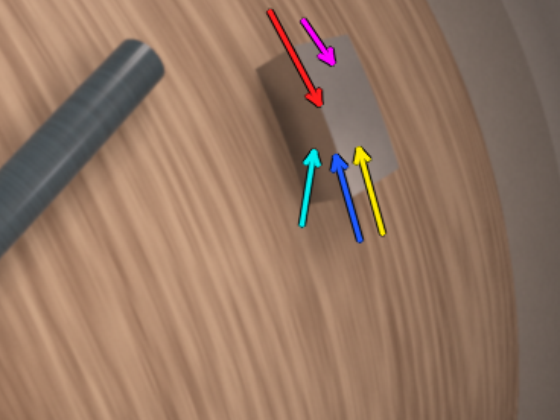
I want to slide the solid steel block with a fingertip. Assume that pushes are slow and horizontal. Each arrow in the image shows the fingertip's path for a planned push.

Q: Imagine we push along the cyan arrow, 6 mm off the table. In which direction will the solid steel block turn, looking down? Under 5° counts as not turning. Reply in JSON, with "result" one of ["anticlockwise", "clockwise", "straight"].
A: {"result": "anticlockwise"}
